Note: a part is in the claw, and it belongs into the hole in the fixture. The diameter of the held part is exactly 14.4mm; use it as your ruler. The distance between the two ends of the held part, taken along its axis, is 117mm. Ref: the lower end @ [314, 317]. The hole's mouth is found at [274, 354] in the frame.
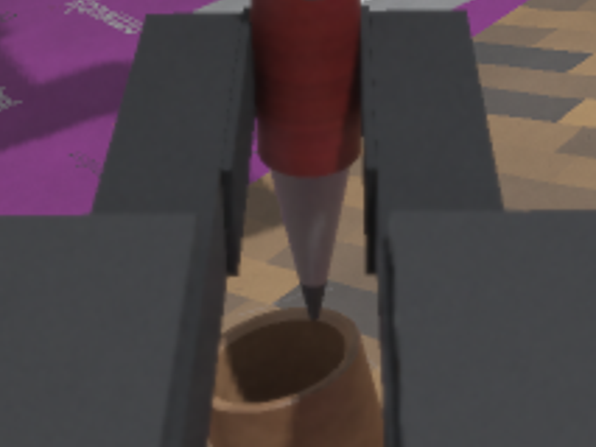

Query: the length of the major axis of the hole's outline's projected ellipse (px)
144 px
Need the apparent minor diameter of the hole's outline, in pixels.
76 px
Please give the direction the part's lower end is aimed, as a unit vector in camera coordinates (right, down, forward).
[0.02, 0.88, 0.48]
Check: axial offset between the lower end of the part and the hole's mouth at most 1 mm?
no
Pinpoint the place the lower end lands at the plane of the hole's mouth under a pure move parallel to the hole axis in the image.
[324, 352]
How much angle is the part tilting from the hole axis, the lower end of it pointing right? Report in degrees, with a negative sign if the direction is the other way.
-11
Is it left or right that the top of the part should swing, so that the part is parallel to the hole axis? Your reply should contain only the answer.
left
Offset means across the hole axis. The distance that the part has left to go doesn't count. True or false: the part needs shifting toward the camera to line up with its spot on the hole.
False
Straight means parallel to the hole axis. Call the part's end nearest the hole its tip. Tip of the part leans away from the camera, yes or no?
Yes
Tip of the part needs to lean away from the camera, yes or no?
No
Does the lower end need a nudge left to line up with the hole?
yes
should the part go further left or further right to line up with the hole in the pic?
further left
